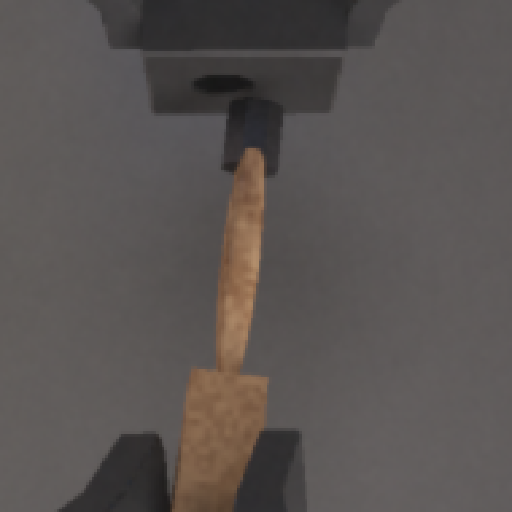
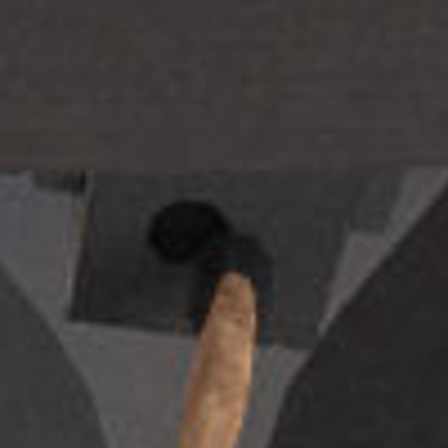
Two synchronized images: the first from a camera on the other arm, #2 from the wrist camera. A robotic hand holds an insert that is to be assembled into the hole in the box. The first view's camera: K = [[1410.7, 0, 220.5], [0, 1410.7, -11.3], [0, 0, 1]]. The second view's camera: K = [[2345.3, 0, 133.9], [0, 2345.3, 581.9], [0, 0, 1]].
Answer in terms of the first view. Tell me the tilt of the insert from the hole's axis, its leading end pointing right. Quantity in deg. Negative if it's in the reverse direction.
7
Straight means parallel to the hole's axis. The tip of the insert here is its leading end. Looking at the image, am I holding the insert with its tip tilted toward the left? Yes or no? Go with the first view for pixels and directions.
No
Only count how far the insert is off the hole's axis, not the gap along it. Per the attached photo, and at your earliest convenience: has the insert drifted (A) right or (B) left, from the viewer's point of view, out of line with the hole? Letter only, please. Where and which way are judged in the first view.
A
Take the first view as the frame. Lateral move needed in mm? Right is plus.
-4.1 mm
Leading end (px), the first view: (256, 106)
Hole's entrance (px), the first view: (222, 85)
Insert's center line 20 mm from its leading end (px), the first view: (239, 266)
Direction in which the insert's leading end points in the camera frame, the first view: [0.11, -0.91, 0.39]
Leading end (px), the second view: (233, 260)
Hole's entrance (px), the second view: (188, 235)
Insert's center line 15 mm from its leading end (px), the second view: (219, 364)
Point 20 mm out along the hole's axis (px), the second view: (192, 380)
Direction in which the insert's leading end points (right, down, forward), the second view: [0.11, -0.70, 0.71]
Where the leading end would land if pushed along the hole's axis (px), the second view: (232, 241)
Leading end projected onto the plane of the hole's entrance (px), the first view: (255, 85)
